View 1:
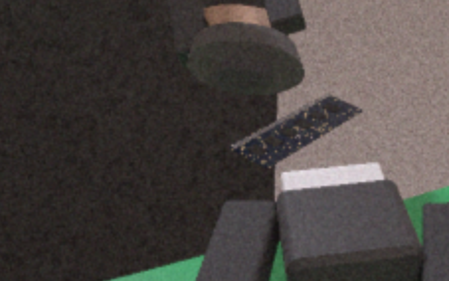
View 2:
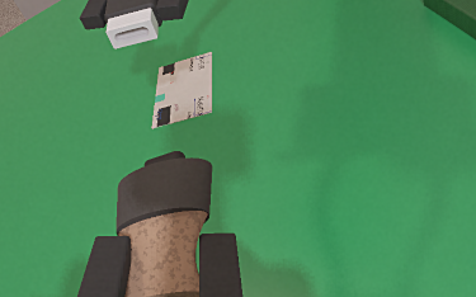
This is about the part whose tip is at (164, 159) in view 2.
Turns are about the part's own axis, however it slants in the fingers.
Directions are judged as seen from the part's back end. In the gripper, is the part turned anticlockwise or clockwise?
Anticlockwise
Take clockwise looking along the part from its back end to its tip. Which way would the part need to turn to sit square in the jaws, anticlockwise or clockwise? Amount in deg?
Clockwise, 26°
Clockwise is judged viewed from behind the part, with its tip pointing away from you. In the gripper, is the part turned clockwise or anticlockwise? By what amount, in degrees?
Anticlockwise, 26°
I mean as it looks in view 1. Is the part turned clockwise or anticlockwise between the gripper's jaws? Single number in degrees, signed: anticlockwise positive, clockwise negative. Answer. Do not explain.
-26
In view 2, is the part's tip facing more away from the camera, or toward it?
Away
